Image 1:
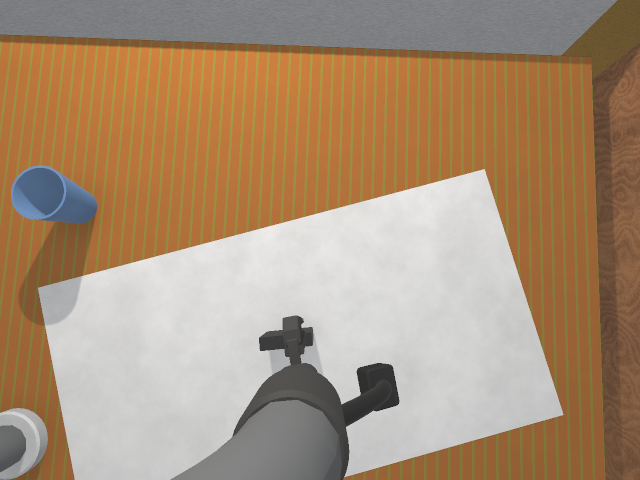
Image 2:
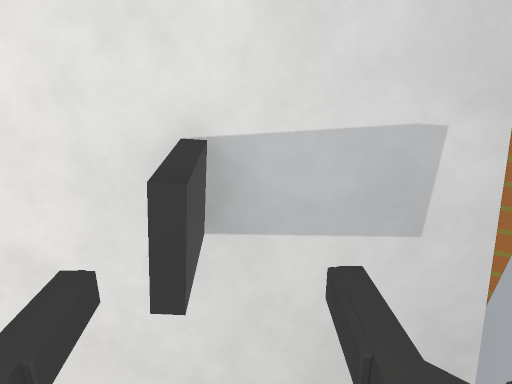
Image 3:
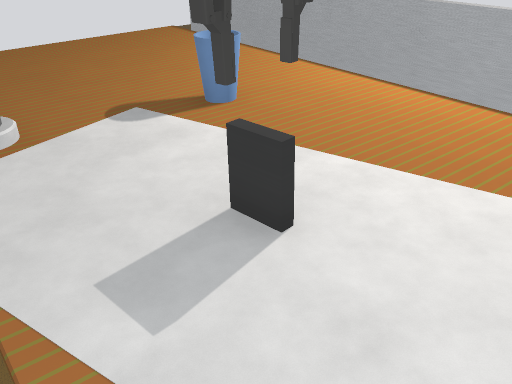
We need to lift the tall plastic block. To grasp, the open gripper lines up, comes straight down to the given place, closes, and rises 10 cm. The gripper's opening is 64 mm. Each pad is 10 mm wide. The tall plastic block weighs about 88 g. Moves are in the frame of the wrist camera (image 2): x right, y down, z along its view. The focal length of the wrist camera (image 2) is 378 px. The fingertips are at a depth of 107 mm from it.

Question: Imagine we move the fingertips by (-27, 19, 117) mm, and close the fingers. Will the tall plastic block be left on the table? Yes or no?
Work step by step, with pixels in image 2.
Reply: Open fingertips: (134, 268) and (243, 266)
Their height above the table: 43 mm
Way in: clear.
The fingers overlap it by 45 mm from their tips.
Width at the pads: 16 mm
Once gripped, the pads press on it head-on.
Weight: about 88 g
Center of mass: (182, 214), 33 mm horizontally from the middle of where it's gripped
The pads can hold that.
Answer: No

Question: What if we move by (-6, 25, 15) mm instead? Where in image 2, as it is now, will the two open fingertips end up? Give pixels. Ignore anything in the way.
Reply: (100, 352) and (300, 348)

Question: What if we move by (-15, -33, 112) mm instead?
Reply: (153, 179) and (263, 178)

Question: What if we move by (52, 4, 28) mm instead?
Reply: (279, 278) and (458, 276)

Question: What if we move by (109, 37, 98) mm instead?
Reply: (375, 309) and (492, 307)

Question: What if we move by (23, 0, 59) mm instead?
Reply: (207, 252) and (353, 250)

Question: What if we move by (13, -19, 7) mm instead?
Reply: (153, 218) and (365, 215)

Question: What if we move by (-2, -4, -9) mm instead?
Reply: (75, 277) and (325, 273)

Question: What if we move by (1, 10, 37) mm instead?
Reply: (141, 287) and (310, 284)
